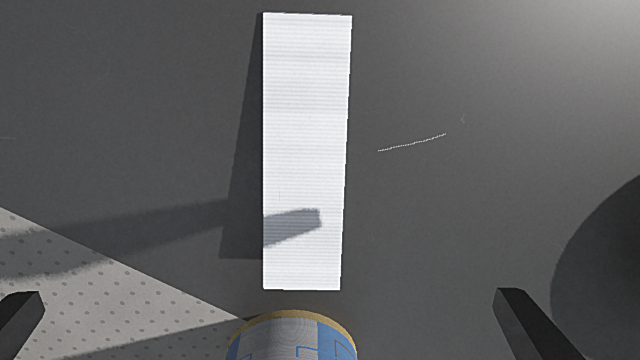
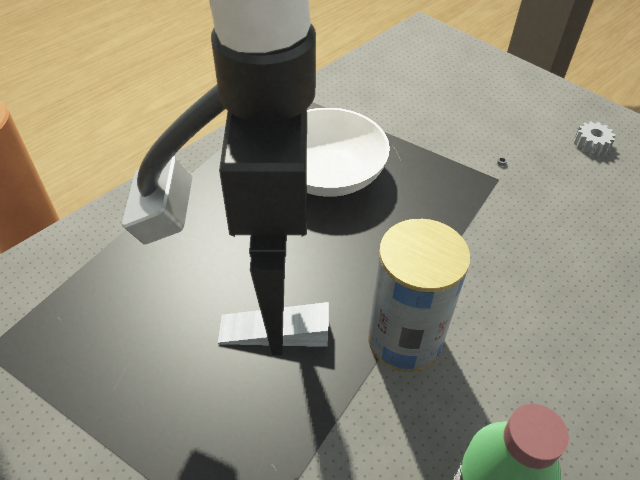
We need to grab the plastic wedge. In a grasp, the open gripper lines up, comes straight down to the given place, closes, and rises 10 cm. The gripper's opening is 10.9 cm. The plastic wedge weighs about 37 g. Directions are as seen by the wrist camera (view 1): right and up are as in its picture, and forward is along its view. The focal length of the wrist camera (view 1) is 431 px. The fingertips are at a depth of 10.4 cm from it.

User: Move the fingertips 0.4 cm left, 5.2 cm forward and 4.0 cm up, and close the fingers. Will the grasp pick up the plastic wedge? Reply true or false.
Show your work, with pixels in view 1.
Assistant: Open fingertips: (124, 147) and (426, 147)
Their height above the table: 1.0 cm
Way in: clear.
The fingers overlap it by 0.5 cm from their tips.
Width at the pads: 2.9 cm
Once gripped, the pads press on it about 5° from head-on.
Weight: about 37 g
Center of mass: (304, 186), 1.6 cm horizontally from the middle of where it's gripped
The pads can hold that.
Answer: true

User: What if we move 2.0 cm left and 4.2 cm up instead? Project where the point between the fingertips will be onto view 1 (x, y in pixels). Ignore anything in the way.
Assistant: (189, 126)

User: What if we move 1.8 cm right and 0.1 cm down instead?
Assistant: (343, 301)

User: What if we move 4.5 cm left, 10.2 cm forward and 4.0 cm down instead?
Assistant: (200, 324)

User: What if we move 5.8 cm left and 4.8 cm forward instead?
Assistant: (123, 261)
